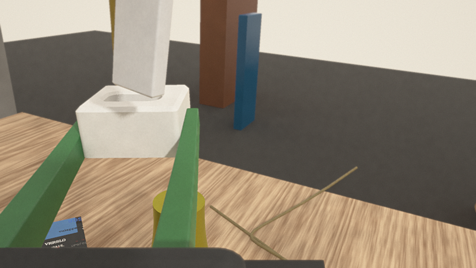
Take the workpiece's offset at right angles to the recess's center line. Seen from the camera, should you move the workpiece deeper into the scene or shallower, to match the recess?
Deeper

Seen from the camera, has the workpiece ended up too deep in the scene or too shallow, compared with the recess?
Too shallow

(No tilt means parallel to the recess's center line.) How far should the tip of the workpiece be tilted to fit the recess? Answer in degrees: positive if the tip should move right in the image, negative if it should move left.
+10°

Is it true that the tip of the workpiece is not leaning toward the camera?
Yes

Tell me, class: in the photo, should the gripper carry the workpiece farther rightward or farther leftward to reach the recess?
It should carry it farther leftward.
